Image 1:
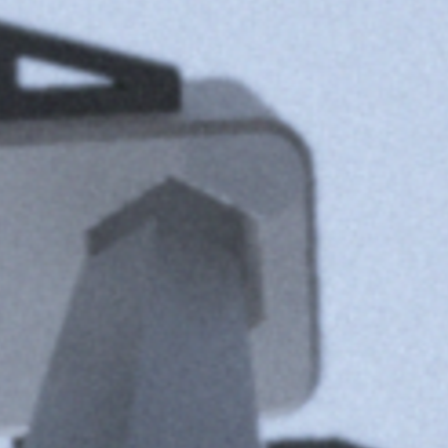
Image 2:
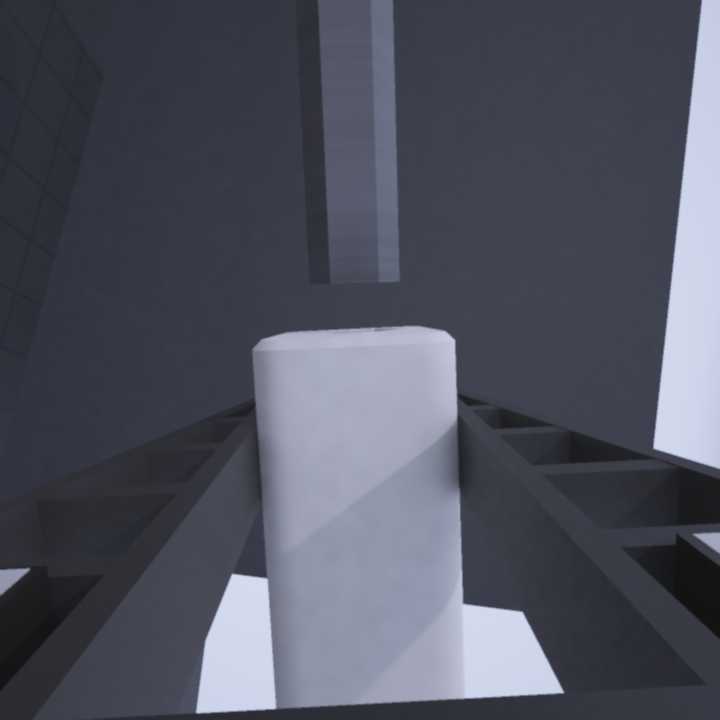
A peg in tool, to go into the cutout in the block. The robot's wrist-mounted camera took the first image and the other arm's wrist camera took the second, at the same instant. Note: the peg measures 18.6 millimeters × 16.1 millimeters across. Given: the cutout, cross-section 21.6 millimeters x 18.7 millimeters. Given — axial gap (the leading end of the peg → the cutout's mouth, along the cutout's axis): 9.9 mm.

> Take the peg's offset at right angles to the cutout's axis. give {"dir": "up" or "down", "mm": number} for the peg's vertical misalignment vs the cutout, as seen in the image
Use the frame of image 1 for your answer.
{"dir": "down", "mm": 1}
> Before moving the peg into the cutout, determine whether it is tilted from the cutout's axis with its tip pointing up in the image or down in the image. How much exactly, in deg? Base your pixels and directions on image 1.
up, 1 deg
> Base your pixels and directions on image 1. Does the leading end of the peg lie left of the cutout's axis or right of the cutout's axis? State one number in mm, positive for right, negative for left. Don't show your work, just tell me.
-2
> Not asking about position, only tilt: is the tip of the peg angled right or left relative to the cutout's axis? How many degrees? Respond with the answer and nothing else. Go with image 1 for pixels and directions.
right, 3 deg
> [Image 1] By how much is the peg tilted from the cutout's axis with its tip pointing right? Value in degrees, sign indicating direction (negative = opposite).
3
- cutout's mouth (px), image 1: (176, 274)
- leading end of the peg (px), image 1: (162, 304)
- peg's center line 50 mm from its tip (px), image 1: (151, 433)
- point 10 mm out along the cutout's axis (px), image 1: (181, 290)
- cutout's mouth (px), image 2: (350, 331)
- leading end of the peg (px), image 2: (354, 283)
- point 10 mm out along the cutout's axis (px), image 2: (348, 283)
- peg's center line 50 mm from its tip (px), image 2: (344, 20)
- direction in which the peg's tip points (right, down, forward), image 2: [0.04, 0.99, 0.14]
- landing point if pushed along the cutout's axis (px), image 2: (356, 331)
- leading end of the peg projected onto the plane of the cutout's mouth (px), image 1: (159, 287)
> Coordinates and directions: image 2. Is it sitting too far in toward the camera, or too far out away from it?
Too far in toward the camera
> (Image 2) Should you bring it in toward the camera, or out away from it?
Out away from it
